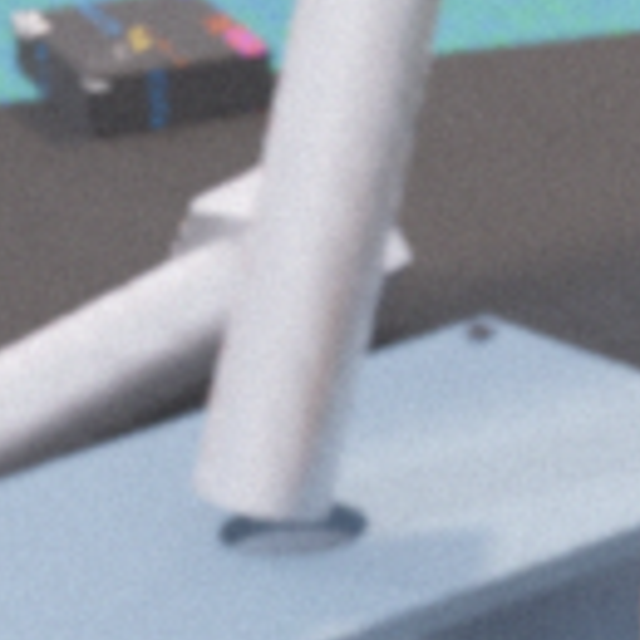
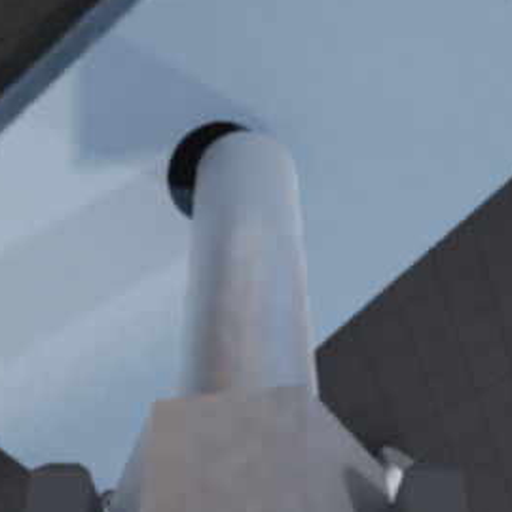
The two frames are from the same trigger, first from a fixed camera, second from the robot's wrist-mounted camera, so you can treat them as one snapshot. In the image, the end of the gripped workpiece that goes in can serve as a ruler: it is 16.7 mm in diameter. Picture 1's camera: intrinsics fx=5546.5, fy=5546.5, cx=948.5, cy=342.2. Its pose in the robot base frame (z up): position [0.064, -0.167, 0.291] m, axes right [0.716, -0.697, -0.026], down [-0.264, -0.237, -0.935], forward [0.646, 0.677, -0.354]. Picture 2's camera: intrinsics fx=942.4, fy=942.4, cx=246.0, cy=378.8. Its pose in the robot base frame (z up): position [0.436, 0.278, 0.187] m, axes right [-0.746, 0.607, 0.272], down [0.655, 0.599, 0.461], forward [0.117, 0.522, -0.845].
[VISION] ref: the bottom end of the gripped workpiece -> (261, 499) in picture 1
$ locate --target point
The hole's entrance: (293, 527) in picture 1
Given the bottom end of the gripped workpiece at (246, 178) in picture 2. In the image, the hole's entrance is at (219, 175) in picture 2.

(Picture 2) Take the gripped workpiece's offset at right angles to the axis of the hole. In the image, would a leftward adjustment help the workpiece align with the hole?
Yes

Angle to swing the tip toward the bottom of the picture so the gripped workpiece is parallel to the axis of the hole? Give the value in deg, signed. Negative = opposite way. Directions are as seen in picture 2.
8.7

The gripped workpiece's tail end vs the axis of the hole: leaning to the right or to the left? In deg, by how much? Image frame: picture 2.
left, 15.6°

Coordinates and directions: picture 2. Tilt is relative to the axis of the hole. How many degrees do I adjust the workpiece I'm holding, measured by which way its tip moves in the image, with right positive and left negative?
-15.6°

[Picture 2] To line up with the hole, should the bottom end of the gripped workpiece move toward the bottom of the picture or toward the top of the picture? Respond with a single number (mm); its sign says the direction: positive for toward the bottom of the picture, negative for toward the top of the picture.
0.2
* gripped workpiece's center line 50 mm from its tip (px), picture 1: (348, 100)
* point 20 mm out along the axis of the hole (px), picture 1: (282, 374)
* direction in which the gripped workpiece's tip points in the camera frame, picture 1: [-0.23, 0.96, 0.18]
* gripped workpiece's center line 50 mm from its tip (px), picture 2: (246, 353)
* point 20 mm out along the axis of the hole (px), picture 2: (252, 211)
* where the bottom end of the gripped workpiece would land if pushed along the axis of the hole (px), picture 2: (240, 172)
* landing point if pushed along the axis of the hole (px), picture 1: (264, 530)
